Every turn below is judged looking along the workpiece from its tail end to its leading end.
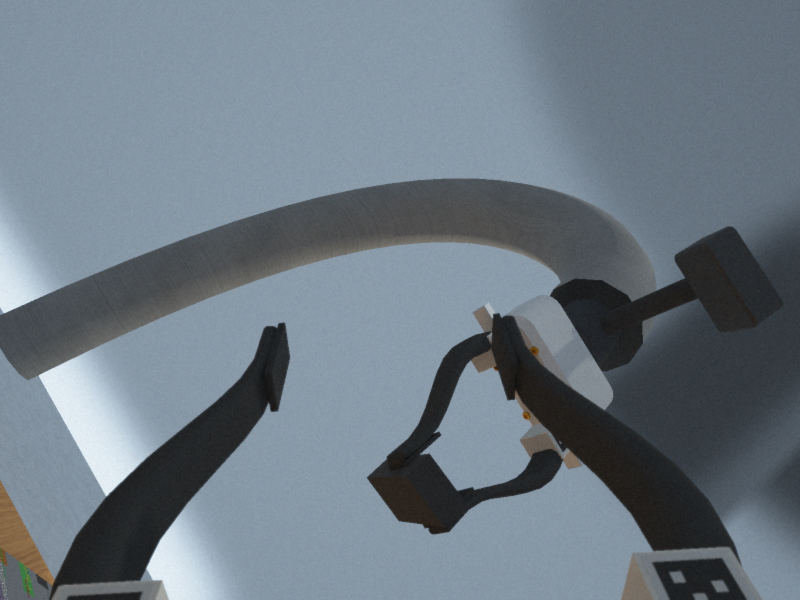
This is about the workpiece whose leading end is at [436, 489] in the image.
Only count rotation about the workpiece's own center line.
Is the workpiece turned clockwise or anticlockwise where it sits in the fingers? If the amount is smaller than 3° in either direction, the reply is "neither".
clockwise
